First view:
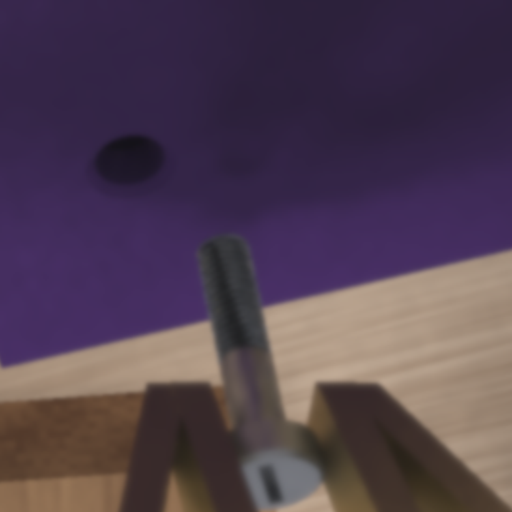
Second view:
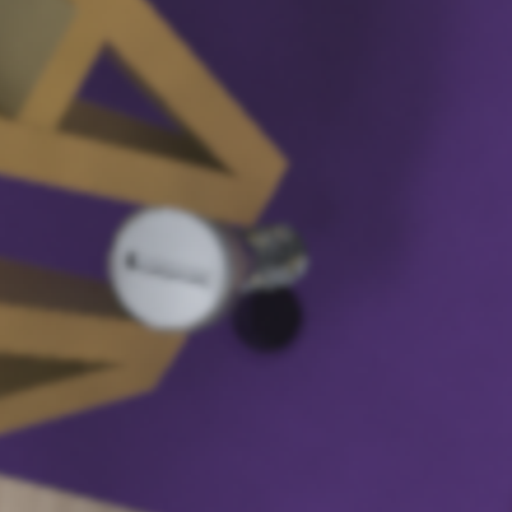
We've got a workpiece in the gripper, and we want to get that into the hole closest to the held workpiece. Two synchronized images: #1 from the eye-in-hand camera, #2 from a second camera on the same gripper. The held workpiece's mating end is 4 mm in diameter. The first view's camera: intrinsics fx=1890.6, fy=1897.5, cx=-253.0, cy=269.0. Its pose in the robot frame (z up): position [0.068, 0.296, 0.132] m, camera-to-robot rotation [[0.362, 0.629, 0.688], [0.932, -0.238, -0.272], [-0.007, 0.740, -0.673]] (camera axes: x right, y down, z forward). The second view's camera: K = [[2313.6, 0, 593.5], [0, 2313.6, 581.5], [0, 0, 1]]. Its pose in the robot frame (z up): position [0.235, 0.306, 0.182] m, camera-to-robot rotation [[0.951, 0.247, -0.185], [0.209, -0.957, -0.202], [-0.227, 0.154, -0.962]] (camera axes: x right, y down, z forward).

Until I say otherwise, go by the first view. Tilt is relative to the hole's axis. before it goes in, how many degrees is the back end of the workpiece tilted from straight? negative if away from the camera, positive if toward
-3.1°
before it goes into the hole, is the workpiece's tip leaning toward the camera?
yes
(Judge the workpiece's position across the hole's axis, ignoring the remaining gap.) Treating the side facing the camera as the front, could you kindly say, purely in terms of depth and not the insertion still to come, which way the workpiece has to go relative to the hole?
Toward the front
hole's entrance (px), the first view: (131, 167)
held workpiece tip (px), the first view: (222, 249)
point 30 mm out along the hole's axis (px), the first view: (187, 475)
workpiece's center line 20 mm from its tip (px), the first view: (267, 467)
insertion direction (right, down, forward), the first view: [0.01, -0.74, 0.67]
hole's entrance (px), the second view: (261, 315)
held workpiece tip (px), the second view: (280, 253)
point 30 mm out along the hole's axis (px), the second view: (77, 337)
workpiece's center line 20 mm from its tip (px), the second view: (176, 267)
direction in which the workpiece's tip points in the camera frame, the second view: [0.18, -0.18, 0.97]
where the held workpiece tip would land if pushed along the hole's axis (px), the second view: (319, 251)
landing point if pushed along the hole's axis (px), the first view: (206, 178)
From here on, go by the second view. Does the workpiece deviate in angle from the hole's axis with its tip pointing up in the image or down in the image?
up
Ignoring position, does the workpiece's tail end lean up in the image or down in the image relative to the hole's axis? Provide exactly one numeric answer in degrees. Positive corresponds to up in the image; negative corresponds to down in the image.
-1.6
